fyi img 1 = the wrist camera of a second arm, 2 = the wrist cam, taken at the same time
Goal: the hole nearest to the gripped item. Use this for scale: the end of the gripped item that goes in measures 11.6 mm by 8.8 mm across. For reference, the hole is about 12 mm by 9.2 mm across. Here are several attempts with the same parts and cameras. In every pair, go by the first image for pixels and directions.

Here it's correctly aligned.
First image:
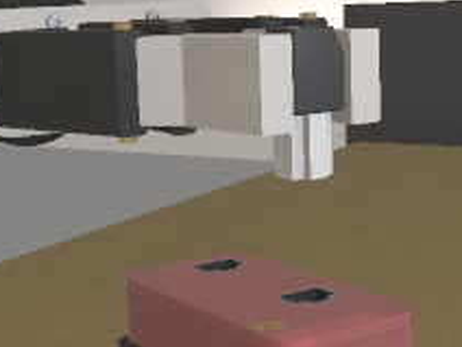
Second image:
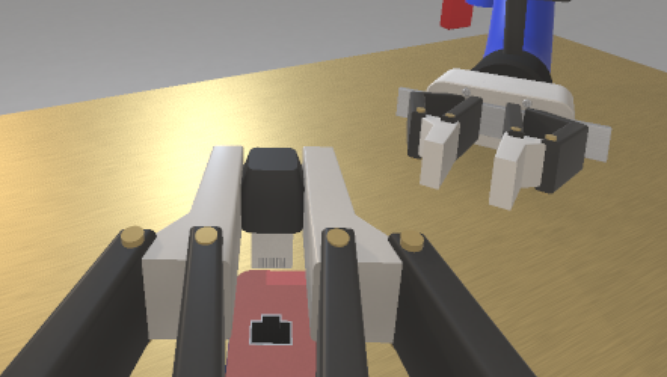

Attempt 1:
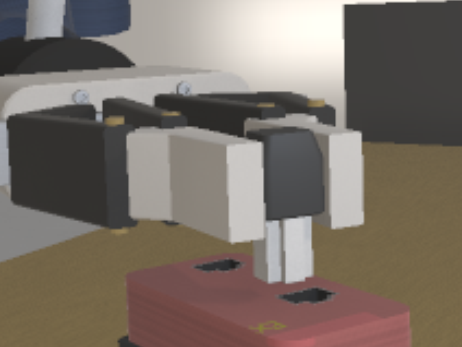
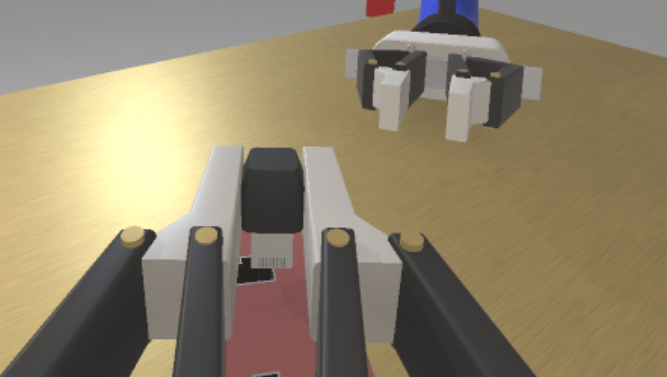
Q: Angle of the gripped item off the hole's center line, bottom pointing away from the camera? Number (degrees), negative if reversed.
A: 0
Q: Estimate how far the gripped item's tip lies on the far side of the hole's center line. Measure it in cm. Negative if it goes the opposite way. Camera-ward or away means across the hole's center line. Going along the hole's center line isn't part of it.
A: -0.25
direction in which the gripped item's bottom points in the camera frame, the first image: [0.04, 0.99, 0.11]

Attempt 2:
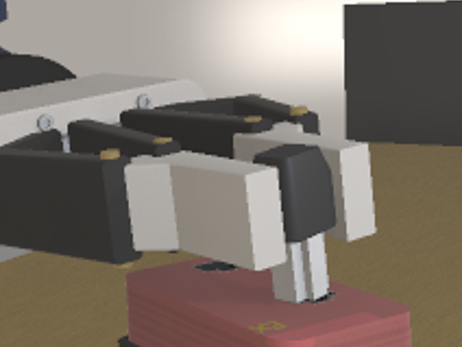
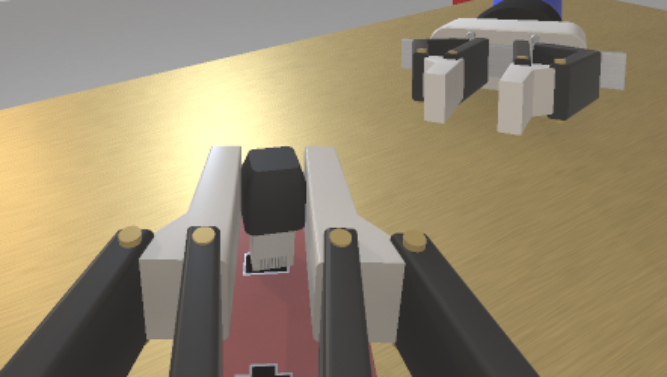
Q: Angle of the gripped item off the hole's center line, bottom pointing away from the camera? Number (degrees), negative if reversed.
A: 4
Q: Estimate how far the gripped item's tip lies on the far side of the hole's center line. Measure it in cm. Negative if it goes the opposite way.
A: -0.11
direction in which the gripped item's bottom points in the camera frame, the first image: [0.13, 0.98, 0.17]
